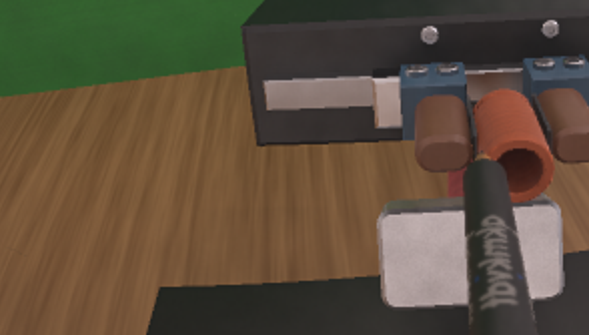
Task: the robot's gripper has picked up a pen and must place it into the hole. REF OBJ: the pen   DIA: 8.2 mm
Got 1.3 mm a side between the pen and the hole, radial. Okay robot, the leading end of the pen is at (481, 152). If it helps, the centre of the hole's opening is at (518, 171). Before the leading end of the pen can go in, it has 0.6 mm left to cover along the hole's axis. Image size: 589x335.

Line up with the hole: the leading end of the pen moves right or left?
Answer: Right

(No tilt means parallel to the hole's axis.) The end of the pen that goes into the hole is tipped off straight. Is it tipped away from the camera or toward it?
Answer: away

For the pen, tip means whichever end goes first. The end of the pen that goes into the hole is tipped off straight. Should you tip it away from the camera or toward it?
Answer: toward

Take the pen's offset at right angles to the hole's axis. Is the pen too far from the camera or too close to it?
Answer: Too close to the camera, by 7 mm.

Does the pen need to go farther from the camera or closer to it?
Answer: Farther from the camera, by 7 mm.

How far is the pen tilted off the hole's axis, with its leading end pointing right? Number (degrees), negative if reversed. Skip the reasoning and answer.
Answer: 1

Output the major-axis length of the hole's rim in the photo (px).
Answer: 51 px

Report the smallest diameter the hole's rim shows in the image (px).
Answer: 44 px

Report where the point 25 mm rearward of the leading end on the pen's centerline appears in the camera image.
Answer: (487, 202)

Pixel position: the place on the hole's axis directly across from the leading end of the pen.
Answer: (518, 173)

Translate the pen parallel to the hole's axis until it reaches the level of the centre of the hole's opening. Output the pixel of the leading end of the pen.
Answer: (481, 151)

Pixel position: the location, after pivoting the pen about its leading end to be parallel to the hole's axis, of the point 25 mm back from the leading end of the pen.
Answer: (493, 214)

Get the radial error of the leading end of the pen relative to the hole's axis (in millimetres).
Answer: 9 mm
